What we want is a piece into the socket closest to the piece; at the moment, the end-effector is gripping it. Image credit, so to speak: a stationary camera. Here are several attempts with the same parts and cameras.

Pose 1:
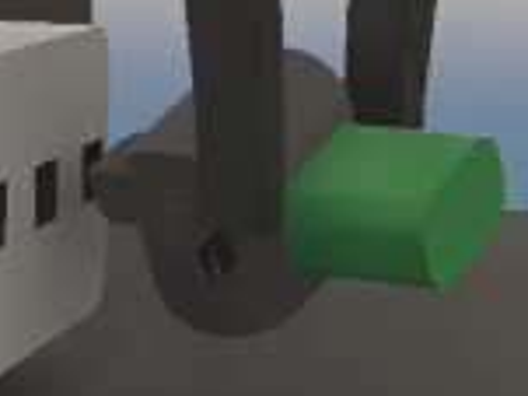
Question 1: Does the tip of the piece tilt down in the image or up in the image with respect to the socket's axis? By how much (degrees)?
Up, 2.1°
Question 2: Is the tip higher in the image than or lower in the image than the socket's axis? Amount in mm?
Lower, 1 mm
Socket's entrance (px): (92, 171)
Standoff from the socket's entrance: 4 mm

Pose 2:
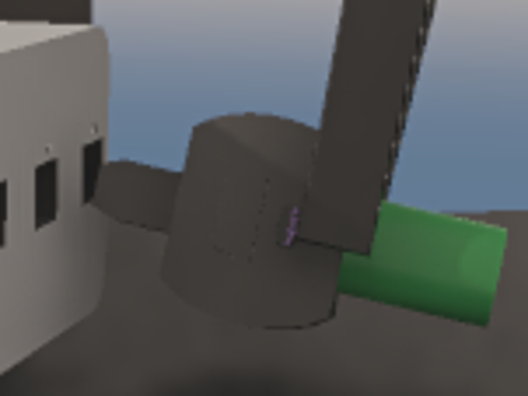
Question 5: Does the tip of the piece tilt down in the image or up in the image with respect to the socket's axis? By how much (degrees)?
Up, 9.7°
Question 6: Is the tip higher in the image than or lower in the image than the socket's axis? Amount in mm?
Lower, 3 mm
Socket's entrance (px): (92, 171)
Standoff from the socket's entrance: 3 mm

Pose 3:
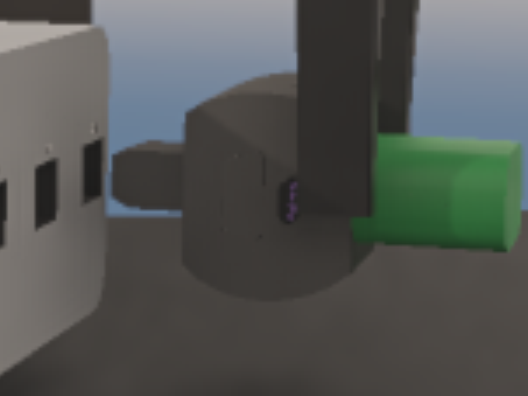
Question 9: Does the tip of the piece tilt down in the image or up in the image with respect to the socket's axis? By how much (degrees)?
0.0°
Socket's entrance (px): (92, 171)
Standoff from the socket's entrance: 4 mm

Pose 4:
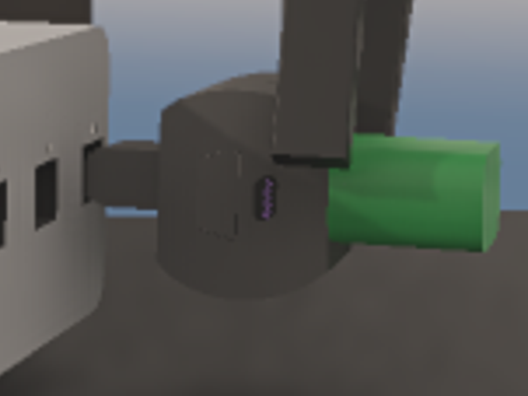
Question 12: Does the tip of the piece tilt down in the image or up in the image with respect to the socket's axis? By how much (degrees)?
Up, 0.2°
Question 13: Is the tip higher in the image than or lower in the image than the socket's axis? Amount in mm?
0 mm
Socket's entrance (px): (92, 171)
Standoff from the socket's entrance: 0 mm

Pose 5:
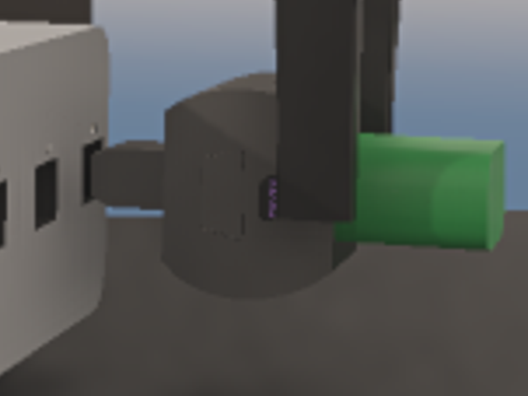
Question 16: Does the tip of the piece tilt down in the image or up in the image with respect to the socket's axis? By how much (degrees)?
0.0°
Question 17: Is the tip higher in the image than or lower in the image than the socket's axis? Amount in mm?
0 mm
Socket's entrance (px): (92, 171)
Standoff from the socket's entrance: 1 mm
